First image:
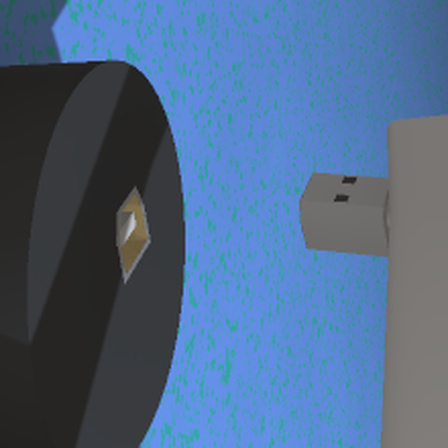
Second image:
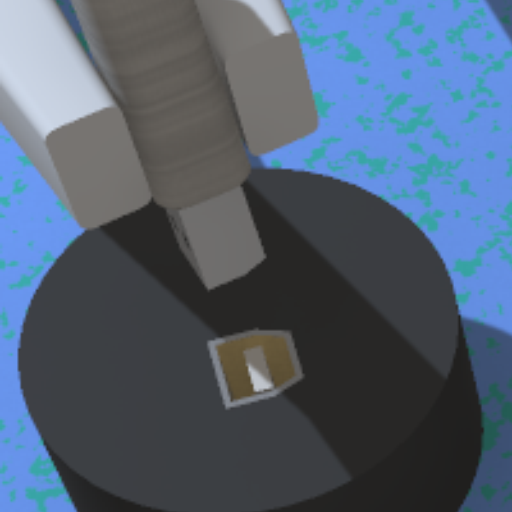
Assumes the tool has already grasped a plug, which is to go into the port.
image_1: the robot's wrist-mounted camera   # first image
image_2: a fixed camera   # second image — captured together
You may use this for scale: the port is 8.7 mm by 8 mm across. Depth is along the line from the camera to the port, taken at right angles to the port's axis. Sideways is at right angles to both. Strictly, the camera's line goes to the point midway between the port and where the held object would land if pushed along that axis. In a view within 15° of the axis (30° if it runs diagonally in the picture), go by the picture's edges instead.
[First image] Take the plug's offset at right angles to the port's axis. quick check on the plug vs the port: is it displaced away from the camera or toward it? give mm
away from the camera, 3.1 mm
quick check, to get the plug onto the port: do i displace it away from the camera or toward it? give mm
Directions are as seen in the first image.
toward the camera, 3.1 mm
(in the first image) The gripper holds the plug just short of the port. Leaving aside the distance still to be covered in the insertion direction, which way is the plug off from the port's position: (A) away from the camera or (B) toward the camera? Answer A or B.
A
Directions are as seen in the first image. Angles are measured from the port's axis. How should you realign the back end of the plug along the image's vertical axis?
Tilt it up
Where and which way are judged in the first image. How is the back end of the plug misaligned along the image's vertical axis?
Tilted down
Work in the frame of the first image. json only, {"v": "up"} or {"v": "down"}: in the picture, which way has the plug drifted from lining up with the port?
{"v": "up"}
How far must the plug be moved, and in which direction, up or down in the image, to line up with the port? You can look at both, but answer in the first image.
2.7 mm down
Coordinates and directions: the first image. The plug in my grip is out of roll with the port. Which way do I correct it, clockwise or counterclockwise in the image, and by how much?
Clockwise, by 12°.
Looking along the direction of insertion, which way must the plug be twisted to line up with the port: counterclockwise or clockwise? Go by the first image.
clockwise
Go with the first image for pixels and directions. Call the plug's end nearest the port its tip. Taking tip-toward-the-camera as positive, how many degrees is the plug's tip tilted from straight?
-8 degrees
